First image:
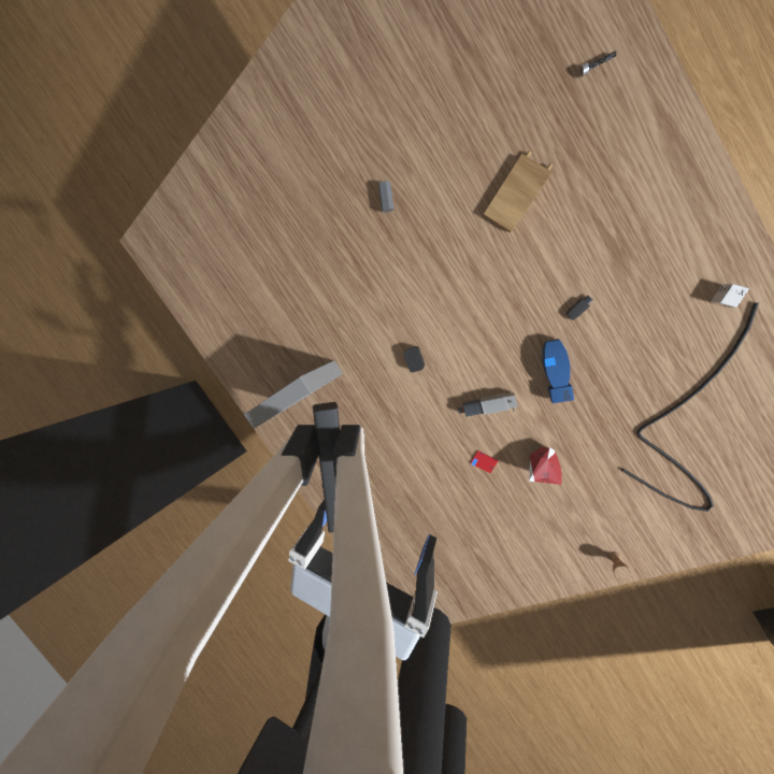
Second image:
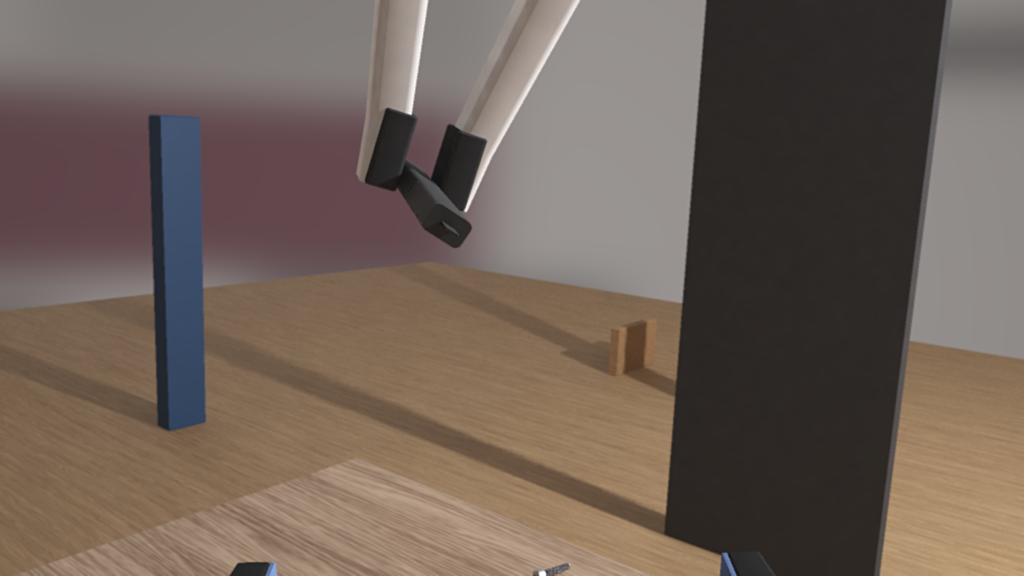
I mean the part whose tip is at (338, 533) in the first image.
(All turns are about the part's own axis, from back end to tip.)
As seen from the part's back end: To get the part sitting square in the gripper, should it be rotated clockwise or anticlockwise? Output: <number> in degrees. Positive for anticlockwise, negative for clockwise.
-17
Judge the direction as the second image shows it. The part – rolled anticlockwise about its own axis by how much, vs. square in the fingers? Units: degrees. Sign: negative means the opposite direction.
-17
